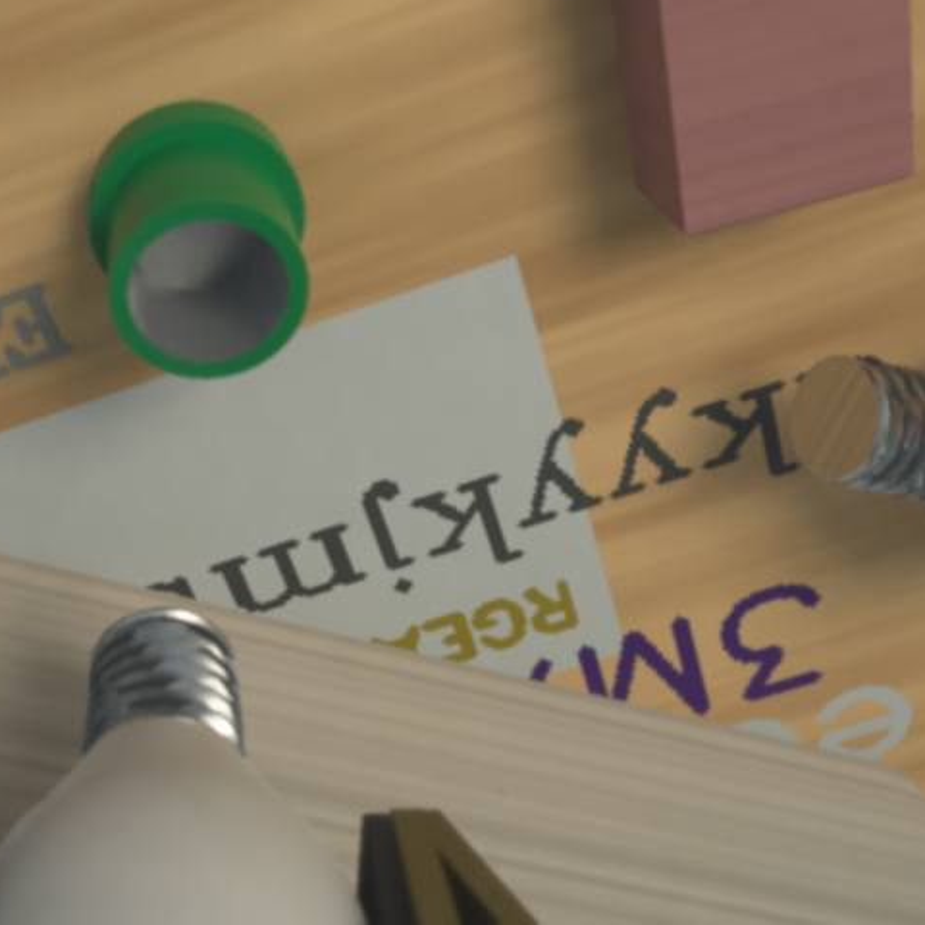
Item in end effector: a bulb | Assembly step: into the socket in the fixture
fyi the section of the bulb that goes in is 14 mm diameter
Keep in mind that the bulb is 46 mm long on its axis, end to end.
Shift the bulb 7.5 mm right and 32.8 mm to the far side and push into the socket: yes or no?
No. That move goes the wrong way. Tilt the bulb's rear end 2° right and 5° to the far side, pivoting on its leading end. Move the bulb 7.5 mm right and 32.8 mm to the near side. Then guide it straight in.
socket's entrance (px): (209, 293)
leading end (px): (163, 664)
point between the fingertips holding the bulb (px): (163, 869)
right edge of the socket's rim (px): (289, 285)
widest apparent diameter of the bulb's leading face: 143 px
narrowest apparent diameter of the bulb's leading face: 117 px
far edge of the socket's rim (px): (214, 361)
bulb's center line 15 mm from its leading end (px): (163, 796)
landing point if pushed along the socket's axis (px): (159, 582)
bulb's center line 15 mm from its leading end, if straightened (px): (171, 807)
